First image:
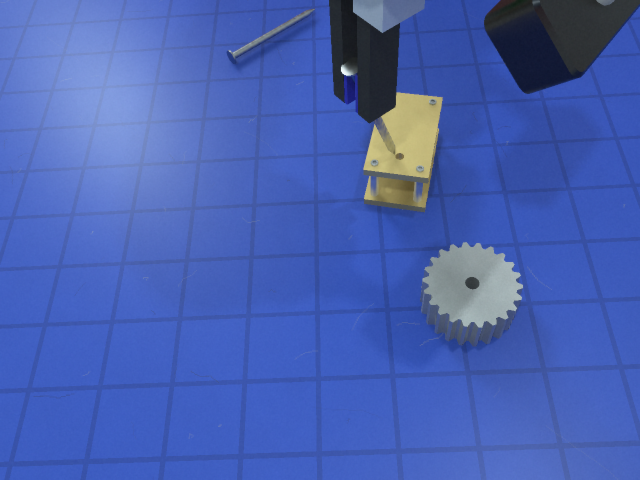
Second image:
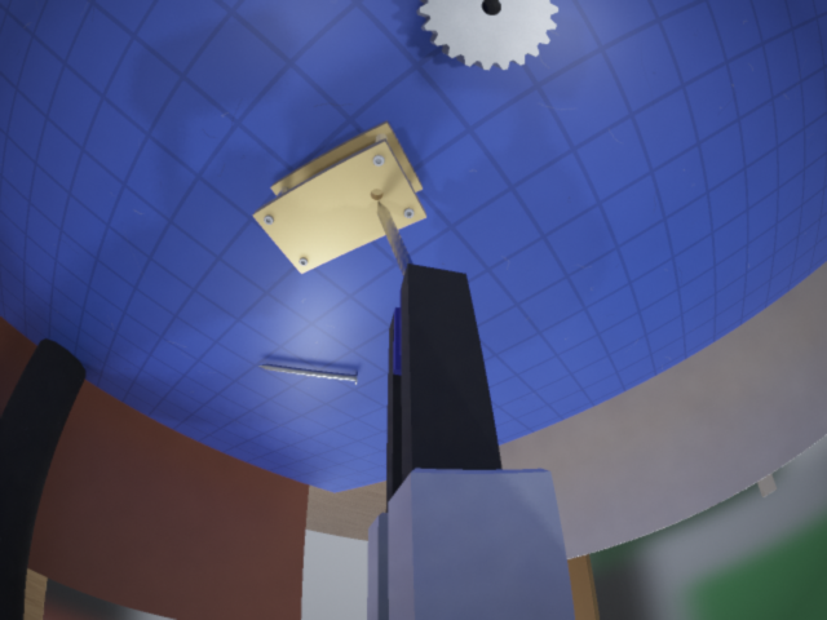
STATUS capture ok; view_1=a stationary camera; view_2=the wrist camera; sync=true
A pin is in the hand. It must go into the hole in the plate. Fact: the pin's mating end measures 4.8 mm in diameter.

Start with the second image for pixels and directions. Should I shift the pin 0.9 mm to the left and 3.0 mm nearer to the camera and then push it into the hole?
No. Tilt the pin's tail end 17 degrees to the left and 7 degrees nearer to the camera, pivoting on its leading end. Then make that move, and push it straight in.
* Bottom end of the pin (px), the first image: (394, 154)
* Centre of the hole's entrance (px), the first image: (399, 156)
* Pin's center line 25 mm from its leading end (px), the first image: (382, 129)
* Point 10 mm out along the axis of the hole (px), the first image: (400, 144)
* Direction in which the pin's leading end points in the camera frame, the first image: [0.36, 0.42, 0.84]
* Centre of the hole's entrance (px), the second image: (376, 194)
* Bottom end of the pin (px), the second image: (378, 201)
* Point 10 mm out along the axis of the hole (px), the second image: (375, 206)
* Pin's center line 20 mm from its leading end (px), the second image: (392, 232)
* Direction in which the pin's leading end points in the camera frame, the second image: [-0.31, -0.77, 0.55]
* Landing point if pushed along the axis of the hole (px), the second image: (378, 201)
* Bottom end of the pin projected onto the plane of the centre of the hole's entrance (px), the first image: (394, 154)
